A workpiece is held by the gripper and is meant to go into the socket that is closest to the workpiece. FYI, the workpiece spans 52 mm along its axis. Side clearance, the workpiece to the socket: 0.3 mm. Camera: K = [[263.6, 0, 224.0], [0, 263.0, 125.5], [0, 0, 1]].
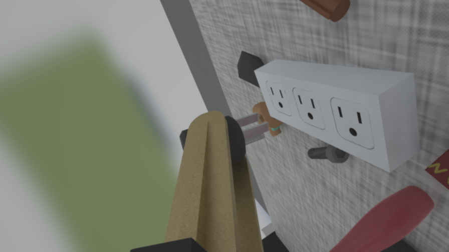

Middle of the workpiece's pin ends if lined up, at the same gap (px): x=268, y=132
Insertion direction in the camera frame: [0.85, -0.49, 0.20]
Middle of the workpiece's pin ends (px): x=263, y=127
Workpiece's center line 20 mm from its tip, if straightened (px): x=237, y=143
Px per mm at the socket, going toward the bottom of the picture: 1.5
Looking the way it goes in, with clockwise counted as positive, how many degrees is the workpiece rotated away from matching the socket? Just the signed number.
+14
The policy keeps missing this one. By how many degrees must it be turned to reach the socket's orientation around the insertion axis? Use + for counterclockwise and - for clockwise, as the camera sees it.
14°
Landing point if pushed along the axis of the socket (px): x=301, y=104
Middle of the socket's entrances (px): x=308, y=108
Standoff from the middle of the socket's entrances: 31.2 mm
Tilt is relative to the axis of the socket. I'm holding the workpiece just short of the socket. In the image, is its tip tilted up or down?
Down
